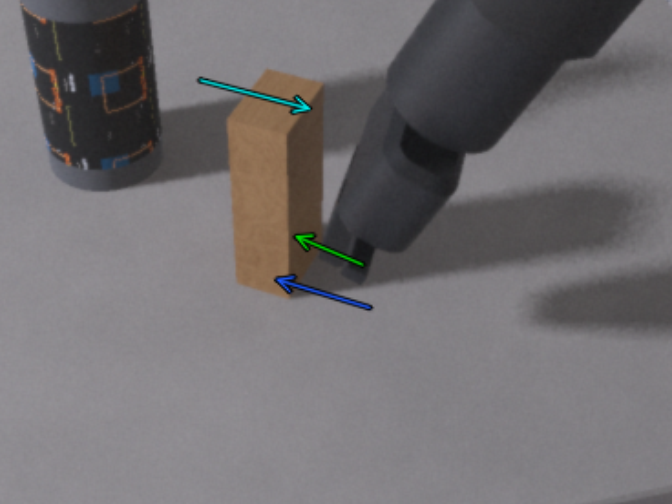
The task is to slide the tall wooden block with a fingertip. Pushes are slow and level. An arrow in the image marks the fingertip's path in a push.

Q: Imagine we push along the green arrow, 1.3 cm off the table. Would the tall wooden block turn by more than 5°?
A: Yes.
